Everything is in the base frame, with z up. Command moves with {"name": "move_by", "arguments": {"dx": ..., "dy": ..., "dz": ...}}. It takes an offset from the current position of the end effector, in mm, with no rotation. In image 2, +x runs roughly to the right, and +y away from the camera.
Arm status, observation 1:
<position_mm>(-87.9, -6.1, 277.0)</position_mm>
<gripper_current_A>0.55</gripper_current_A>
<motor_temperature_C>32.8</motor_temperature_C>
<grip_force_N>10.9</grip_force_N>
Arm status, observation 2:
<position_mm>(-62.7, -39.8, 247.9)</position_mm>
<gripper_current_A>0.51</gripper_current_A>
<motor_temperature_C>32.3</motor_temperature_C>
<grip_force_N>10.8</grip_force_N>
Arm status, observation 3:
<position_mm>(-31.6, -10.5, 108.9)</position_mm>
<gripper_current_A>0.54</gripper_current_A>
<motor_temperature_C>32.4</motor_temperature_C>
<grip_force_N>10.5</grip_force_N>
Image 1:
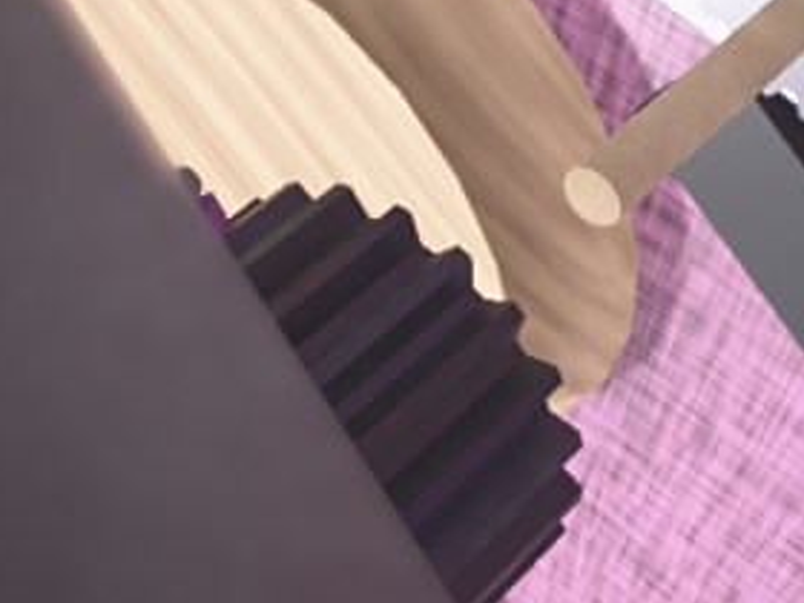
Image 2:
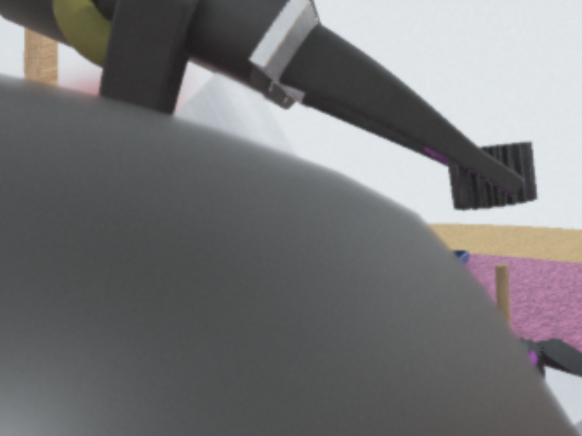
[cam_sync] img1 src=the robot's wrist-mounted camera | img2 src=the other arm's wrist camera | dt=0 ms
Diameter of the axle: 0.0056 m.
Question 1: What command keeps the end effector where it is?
{"name": "move_by", "arguments": {"dx": 0.0, "dy": 0.0, "dz": 0.0}}

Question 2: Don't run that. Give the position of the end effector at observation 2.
(-62.7, -39.8, 247.9)

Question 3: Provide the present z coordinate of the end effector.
108.9 mm
